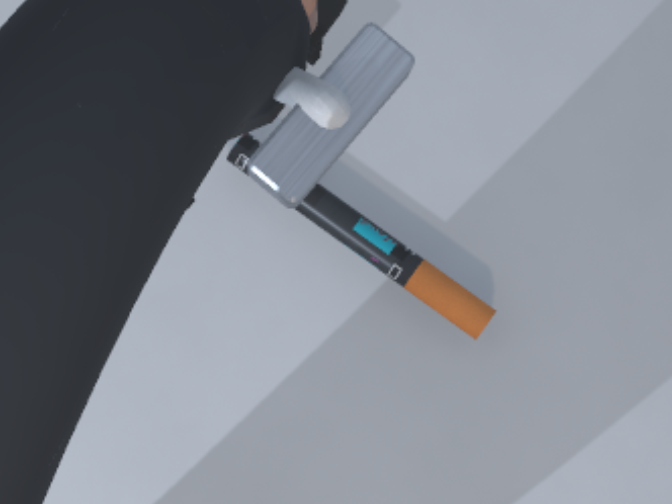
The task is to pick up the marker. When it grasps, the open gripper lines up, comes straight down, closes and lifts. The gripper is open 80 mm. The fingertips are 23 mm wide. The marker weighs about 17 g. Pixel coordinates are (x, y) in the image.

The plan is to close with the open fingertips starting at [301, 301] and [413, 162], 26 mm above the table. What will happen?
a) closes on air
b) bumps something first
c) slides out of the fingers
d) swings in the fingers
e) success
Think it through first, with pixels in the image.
Way in: clear.
Between the pads: nothing. They close 10 mm short of it.
Answer: a
